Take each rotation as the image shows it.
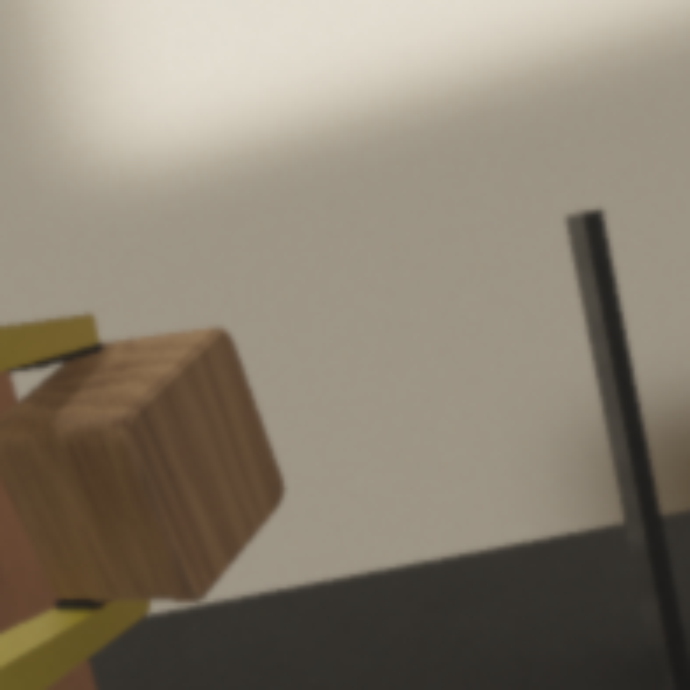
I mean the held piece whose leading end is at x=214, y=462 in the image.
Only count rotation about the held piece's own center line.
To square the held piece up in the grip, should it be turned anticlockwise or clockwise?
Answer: clockwise
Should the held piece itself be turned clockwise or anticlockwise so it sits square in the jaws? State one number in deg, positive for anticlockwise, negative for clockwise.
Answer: -17
